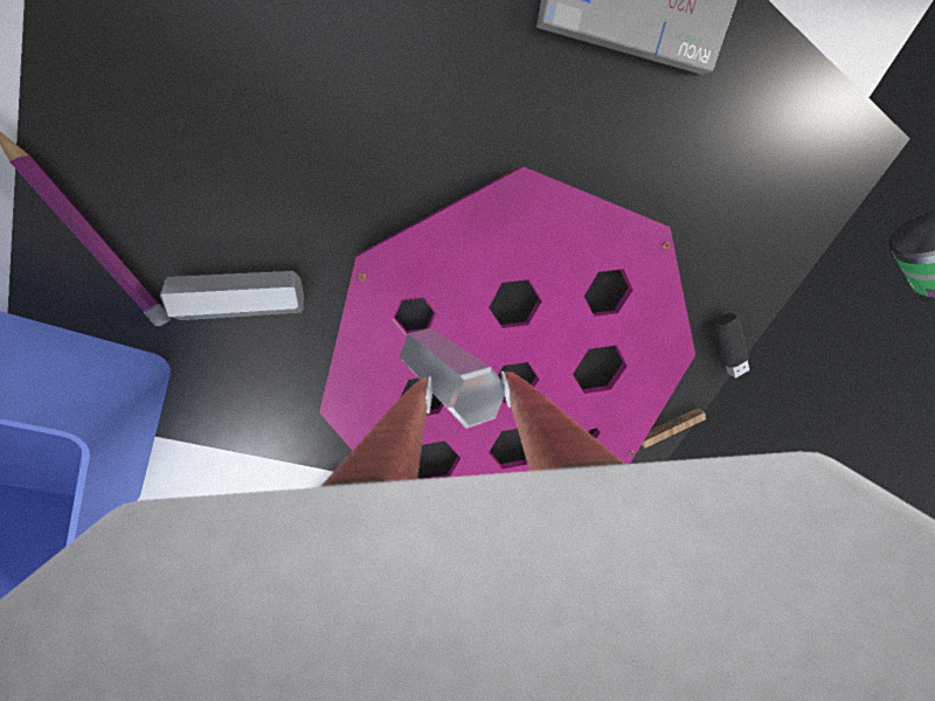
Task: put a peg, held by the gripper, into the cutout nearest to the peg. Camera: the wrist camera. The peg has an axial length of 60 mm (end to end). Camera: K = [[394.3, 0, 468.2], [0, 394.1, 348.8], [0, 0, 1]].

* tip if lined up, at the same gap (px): (422, 349)

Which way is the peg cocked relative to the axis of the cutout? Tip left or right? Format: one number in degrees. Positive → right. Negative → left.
-14.8
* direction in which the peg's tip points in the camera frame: [-0.42, -0.27, 0.86]

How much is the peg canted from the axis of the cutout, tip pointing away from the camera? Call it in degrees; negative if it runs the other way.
5.7

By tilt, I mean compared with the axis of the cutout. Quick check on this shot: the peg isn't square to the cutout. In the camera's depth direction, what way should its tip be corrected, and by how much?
Toward the camera, 5.7°
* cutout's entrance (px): (414, 316)
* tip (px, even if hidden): (421, 350)
